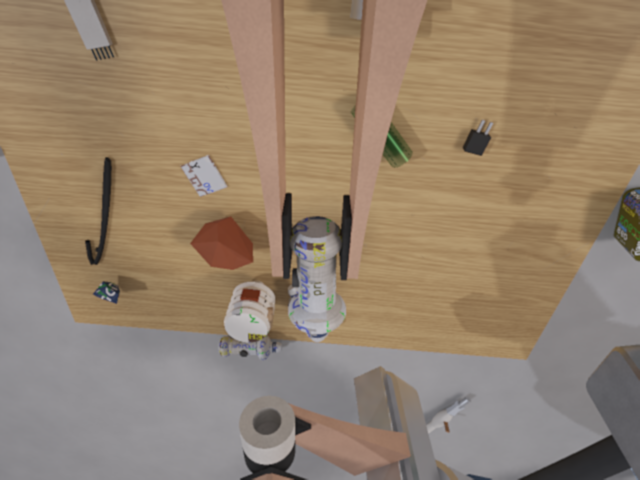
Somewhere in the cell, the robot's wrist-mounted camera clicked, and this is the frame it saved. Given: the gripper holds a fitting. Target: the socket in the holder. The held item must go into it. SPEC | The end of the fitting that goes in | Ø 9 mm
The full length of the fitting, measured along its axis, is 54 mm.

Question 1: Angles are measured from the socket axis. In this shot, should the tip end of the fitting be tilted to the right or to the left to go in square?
It should be tilted to the left.
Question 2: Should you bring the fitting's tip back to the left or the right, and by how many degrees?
The left, 2°
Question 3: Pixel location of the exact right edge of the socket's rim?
[281, 420]
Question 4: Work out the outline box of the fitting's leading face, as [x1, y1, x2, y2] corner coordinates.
[310, 330, 324, 341]
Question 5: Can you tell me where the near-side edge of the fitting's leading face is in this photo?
[318, 342]
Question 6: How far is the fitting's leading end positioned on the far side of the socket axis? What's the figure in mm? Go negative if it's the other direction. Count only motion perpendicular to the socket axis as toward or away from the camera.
+29.9
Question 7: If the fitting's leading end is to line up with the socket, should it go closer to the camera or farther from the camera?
Closer
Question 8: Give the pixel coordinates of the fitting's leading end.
[317, 336]
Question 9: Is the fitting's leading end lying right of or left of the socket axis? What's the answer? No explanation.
Right
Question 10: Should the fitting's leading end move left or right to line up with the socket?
Left
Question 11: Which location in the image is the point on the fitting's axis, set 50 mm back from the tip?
[316, 236]
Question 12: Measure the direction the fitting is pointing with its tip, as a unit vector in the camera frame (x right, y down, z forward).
[0.01, 0.80, 0.60]
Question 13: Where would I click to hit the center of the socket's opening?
[267, 420]
